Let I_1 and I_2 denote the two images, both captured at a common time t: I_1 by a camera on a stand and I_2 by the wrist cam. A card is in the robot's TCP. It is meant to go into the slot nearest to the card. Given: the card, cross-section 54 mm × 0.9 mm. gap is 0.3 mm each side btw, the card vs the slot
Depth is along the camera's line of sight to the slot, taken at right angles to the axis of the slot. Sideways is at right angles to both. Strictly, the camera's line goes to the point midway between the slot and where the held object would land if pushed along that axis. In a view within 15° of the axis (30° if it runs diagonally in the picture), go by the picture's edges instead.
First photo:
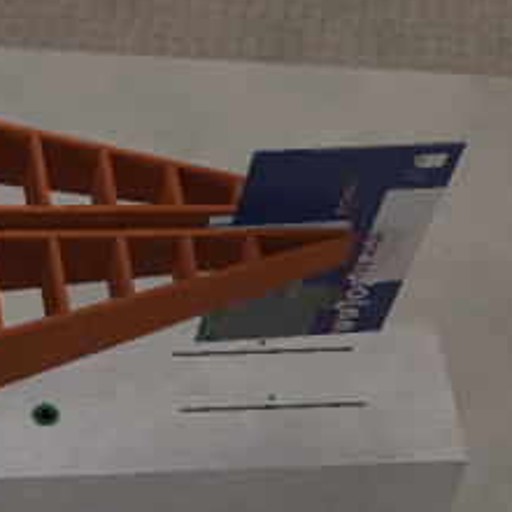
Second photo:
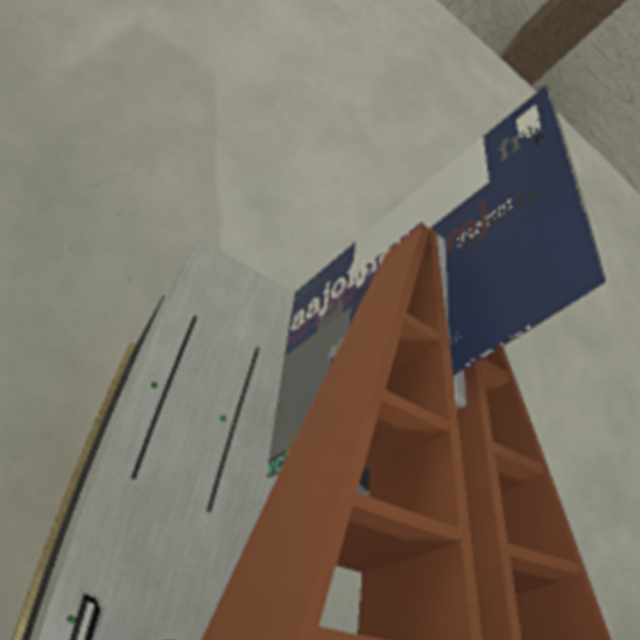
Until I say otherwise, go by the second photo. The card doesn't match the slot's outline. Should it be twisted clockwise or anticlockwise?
clockwise
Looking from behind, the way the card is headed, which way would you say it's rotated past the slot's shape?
Counterclockwise.
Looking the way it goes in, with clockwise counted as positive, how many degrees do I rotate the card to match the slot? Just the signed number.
+5
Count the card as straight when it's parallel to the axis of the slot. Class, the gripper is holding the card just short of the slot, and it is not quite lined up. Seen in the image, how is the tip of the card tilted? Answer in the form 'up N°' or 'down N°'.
up 5°
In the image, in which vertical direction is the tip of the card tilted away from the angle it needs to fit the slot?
Up
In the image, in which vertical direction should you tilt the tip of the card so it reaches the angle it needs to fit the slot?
Down
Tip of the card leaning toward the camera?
Yes
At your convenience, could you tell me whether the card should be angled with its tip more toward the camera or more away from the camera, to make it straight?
Away
